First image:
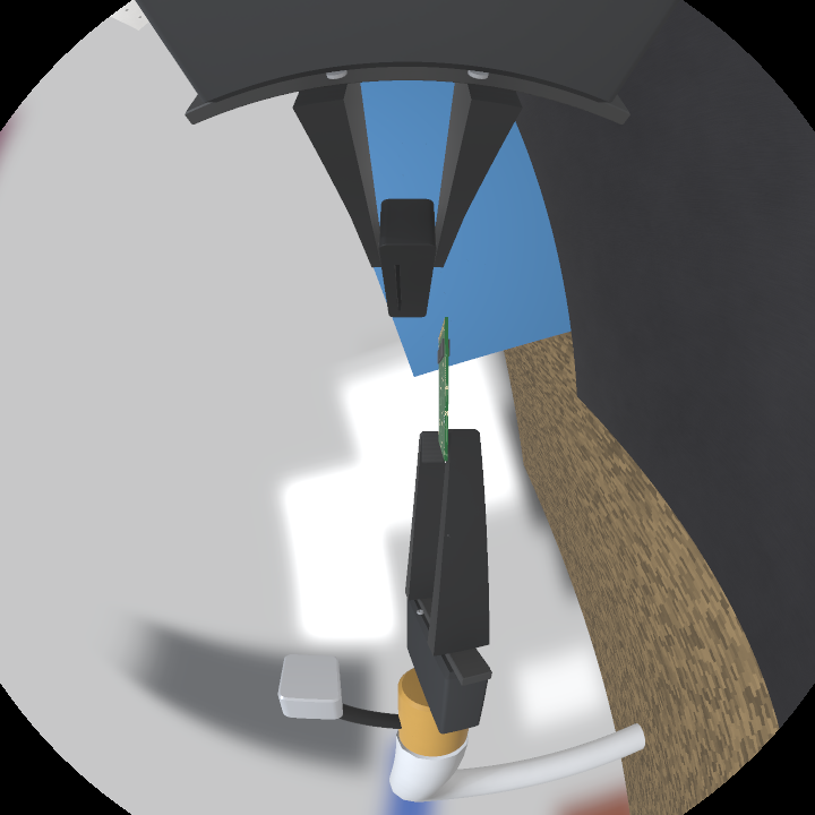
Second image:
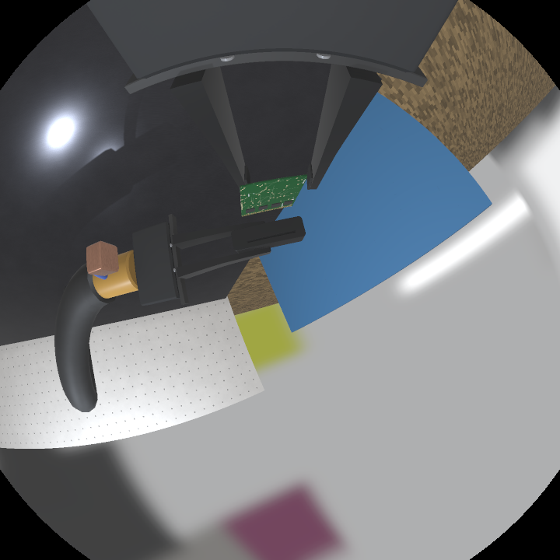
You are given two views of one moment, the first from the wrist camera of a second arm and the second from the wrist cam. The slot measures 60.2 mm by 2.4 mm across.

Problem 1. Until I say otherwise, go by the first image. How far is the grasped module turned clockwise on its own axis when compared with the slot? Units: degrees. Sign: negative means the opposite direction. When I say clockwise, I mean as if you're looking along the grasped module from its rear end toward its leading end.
-3
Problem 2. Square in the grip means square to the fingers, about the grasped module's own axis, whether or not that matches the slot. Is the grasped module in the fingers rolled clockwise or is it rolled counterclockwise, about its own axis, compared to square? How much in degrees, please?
14 deg counterclockwise
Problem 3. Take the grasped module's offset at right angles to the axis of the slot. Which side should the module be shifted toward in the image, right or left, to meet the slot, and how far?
Left, 25.3 mm
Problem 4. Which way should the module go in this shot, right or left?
It should go left.
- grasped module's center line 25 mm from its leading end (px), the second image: (269, 201)
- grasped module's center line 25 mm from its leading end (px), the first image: (442, 371)
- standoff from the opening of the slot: 0.0231 m
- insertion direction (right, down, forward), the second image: [0.00, 0.03, 1.00]
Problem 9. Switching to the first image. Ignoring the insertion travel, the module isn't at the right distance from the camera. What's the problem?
It's too far from the camera.
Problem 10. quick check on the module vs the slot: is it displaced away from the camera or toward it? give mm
away from the camera, 2.7 mm
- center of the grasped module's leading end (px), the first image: (442, 328)
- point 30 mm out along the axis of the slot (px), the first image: (398, 338)
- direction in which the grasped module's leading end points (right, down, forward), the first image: [0.00, -1.00, -0.06]
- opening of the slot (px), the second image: (271, 236)
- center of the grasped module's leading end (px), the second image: (267, 210)
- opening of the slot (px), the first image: (398, 291)
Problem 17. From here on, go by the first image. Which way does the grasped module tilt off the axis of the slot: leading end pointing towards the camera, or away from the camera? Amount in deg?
9 deg towards
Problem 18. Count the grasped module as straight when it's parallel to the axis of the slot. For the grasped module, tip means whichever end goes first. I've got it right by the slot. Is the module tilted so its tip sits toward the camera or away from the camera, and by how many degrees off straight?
Tip toward the camera, 9°
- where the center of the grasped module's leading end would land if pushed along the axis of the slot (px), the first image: (441, 292)
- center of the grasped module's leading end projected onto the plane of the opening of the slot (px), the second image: (268, 216)
